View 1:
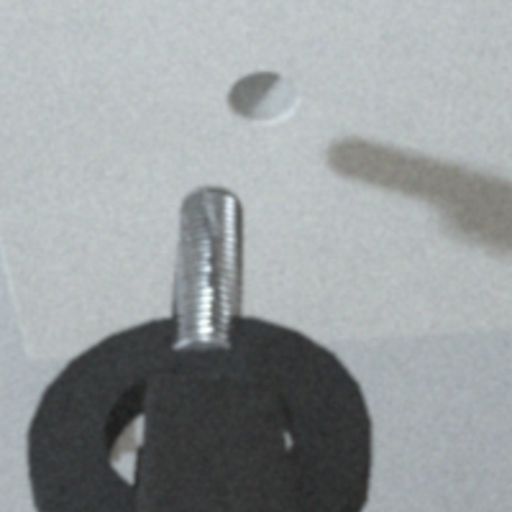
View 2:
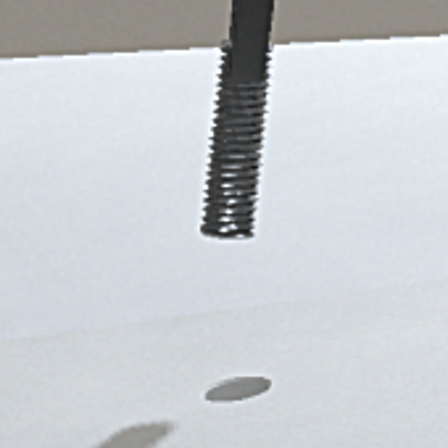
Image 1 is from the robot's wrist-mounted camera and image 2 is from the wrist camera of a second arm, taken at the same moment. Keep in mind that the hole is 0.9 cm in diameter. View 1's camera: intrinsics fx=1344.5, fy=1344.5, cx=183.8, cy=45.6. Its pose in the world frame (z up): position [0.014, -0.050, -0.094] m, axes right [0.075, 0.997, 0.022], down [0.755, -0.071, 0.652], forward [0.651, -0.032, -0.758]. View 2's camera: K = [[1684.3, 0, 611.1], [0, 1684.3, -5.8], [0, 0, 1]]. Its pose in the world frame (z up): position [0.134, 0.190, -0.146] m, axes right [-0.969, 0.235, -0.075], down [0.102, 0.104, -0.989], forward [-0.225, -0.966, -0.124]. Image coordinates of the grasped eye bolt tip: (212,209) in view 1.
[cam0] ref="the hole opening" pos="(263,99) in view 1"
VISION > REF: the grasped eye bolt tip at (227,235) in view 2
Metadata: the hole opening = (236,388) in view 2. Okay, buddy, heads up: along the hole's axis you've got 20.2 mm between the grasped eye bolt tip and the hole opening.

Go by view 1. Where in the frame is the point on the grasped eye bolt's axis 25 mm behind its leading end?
(204,348)
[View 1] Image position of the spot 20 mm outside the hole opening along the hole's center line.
(274,209)
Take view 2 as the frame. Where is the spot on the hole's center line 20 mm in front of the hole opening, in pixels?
(221,250)
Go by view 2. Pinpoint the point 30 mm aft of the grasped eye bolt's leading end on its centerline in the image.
(249,27)
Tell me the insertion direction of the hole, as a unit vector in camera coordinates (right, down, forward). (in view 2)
[0.08, 0.99, 0.12]
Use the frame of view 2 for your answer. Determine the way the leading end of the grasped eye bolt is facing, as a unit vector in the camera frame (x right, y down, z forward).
[-0.11, 0.99, 0.02]
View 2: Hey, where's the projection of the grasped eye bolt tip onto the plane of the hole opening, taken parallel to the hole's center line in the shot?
(241,370)
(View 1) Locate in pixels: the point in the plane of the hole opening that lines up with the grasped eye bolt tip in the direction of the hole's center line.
(206,98)
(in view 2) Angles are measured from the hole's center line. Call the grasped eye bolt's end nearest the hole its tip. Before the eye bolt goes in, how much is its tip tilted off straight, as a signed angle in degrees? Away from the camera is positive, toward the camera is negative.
-3°
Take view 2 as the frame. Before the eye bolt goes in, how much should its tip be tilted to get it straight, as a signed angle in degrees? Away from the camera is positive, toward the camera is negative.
+3°
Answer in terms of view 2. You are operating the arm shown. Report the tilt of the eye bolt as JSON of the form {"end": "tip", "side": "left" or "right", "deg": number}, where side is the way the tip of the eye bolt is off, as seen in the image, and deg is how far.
{"end": "tip", "side": "left", "deg": 12}
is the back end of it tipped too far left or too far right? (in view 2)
right
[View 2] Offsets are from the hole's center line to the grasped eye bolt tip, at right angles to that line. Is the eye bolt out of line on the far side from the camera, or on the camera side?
On the far side from the camera, 7.7 mm.
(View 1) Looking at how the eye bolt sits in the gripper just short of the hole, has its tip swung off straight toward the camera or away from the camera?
Its tip has swung 12° away from the camera.
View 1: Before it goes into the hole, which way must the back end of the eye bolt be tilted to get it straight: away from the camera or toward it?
The back end must be tilted 12° away from the camera.
